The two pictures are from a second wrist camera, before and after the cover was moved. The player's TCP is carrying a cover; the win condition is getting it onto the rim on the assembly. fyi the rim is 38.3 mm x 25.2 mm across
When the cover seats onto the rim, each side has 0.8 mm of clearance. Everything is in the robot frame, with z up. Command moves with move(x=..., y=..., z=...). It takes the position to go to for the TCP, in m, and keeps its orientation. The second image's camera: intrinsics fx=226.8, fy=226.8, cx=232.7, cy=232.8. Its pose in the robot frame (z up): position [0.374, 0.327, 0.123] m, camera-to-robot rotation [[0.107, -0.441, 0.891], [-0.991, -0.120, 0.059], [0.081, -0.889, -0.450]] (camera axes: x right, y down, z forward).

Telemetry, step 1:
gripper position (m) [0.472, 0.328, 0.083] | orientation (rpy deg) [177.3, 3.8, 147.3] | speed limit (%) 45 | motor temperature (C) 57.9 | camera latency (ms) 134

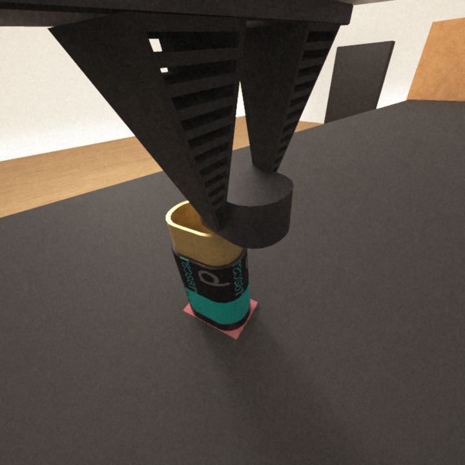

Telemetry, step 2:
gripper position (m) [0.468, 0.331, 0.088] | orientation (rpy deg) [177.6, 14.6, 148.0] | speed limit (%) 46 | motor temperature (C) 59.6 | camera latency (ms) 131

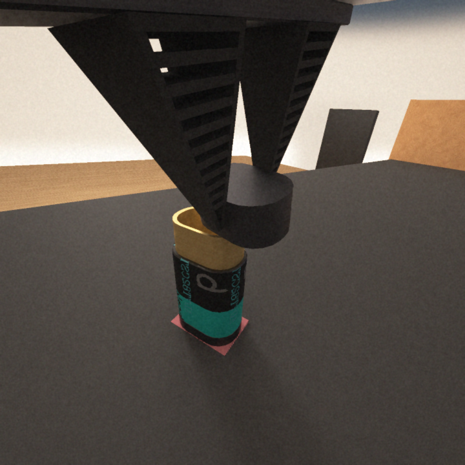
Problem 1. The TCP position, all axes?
[0.468, 0.331, 0.088]

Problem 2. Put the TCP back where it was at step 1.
move(x=0.472, y=0.328, z=0.083)

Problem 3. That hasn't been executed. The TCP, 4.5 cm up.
move(x=0.468, y=0.331, z=0.133)

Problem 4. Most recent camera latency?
131 ms
